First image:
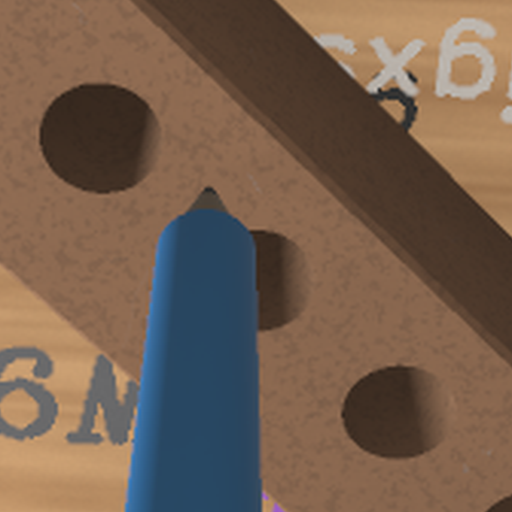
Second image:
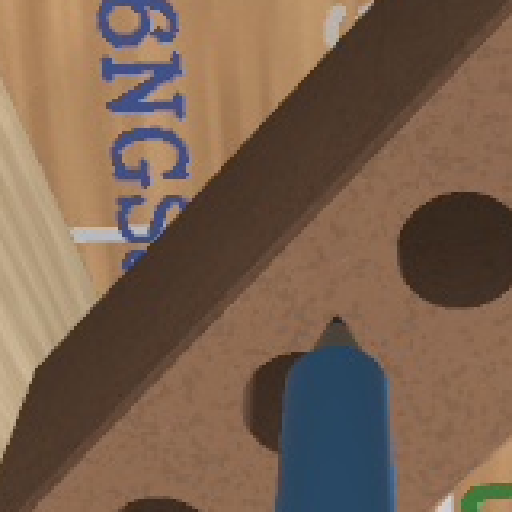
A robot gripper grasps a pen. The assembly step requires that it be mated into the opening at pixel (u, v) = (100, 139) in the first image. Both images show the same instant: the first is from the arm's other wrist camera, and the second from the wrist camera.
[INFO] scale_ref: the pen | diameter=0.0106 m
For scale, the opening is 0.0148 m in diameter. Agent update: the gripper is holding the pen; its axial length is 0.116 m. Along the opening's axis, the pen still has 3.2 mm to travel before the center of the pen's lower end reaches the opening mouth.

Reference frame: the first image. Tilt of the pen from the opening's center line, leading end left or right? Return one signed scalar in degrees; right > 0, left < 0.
0
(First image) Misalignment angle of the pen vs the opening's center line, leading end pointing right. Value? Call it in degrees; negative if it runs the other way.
0
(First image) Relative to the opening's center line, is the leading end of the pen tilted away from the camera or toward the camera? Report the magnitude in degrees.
1° away
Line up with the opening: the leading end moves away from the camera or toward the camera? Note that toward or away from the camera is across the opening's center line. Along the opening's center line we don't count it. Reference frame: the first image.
toward
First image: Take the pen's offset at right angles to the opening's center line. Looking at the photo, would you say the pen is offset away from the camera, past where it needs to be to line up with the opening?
Yes
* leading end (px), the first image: (209, 190)
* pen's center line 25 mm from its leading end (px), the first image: (203, 304)
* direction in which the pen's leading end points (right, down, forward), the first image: [0.02, -0.33, 0.94]
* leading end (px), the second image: (337, 319)
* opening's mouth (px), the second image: (303, 406)
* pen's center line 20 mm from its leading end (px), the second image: (336, 418)
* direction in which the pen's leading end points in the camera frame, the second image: [0.02, -0.37, 0.93]
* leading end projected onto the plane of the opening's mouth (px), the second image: (336, 305)
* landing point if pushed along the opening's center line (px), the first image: (210, 177)
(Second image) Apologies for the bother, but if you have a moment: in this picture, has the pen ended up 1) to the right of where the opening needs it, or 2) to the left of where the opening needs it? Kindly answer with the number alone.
1
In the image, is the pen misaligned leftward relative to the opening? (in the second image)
No
